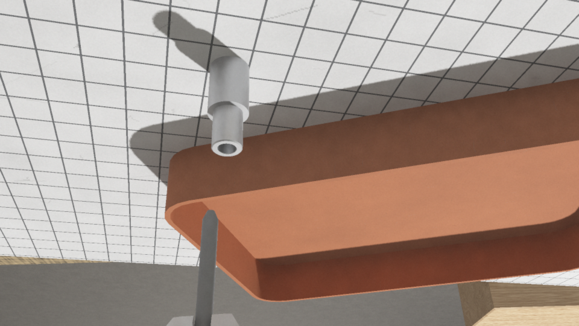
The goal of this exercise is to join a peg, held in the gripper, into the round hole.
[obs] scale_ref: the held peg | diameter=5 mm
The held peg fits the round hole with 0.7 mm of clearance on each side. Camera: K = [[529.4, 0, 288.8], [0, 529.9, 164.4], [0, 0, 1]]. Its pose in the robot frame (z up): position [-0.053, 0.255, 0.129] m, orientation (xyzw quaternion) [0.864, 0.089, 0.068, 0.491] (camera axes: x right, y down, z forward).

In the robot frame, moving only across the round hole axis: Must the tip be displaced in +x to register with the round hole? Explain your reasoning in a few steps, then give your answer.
Move right ≈ 4.2 mm, along [1.00, 0.09, 0.00]
Move away from the camera ≈ -3.6 mm, along [0.09, -1.00, 0.00]
x: 4.2 × 1.0 + -3.6 × 0.09 = 3.9 mm
=> yes

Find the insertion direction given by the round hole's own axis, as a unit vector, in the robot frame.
[0.00, 0.00, -1.00]

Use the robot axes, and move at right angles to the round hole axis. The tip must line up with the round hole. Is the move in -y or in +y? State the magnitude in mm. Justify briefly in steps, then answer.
Move right ≈ 4.2 mm, along [1.00, 0.09, 0.00]
Move away from the camera ≈ -3.6 mm, along [0.09, -1.00, 0.00]
y: 4.2 × 0.09 + -3.6 × -1.0 = 4.0 mm
=> 4.0 mm +y

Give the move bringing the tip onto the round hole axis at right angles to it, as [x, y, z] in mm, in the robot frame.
[3.9, 3.9, 0.0]

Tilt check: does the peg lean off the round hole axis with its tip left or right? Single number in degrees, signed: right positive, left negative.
1

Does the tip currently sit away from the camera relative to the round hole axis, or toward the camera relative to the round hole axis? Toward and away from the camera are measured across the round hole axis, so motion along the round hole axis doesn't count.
away

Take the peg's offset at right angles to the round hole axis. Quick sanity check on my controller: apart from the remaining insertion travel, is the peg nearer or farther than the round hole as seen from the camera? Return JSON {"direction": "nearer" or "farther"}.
{"direction": "farther"}
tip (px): (211, 211)
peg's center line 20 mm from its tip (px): (207, 272)
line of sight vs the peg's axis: 65°
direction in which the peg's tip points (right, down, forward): [-0.01, -0.87, 0.50]
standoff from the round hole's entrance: 21.4 mm
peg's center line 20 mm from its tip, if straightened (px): (207, 272)
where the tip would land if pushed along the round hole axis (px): (213, 153)
